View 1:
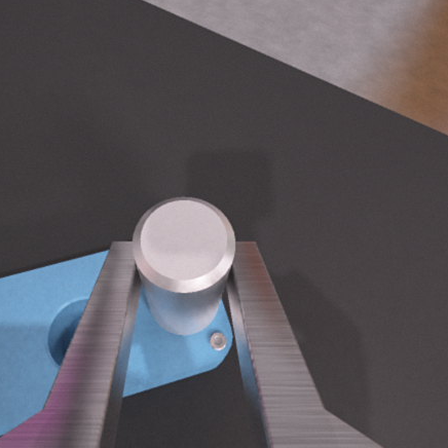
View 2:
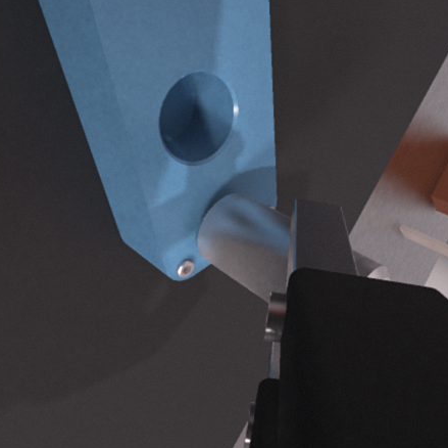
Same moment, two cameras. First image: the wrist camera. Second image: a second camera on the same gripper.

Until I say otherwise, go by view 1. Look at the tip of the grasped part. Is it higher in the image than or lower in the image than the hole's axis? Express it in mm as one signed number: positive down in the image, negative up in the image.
-10

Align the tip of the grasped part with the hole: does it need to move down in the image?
yes

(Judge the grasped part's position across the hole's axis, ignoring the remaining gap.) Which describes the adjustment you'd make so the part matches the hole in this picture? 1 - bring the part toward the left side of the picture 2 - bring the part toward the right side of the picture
1

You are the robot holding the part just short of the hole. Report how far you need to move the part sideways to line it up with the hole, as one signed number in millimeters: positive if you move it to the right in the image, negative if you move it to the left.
-32 mm

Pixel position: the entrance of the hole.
(83, 333)

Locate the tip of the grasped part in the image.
(183, 300)

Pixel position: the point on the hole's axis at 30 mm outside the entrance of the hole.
(56, 311)

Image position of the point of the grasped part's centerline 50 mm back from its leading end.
(183, 241)

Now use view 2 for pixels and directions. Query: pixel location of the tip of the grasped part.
(223, 225)

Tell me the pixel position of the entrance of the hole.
(202, 119)

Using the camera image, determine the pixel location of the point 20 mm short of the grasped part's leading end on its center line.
(272, 254)

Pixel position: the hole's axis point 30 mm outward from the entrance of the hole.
(292, 156)

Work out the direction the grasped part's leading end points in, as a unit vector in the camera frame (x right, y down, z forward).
[-0.78, -0.38, 0.51]

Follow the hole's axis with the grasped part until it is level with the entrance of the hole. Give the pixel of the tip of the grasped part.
(220, 223)

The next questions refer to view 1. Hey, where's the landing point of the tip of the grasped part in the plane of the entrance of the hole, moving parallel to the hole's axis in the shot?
(183, 301)
